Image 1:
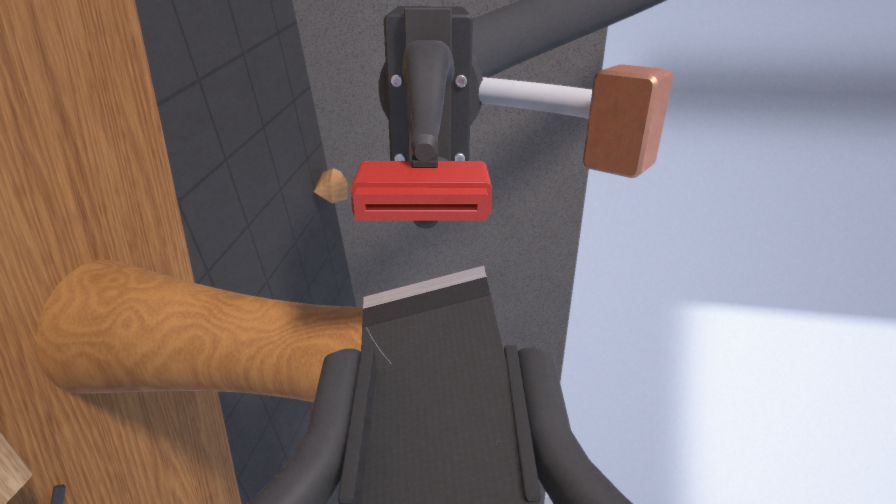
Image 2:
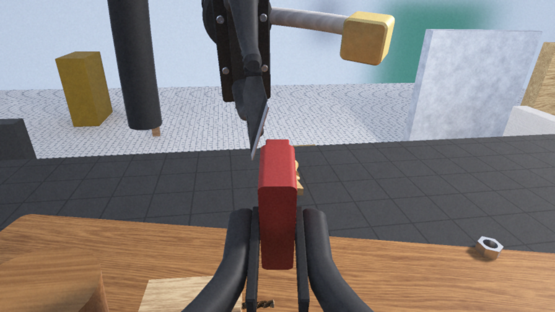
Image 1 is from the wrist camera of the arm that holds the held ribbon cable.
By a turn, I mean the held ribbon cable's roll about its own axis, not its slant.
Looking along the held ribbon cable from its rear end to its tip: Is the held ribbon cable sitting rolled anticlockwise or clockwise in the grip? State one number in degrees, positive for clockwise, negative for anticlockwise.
-15
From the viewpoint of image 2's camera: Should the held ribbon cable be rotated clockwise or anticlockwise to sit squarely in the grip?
Anticlockwise
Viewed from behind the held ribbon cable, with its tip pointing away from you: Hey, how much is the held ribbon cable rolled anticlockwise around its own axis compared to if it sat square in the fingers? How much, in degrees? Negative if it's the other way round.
15
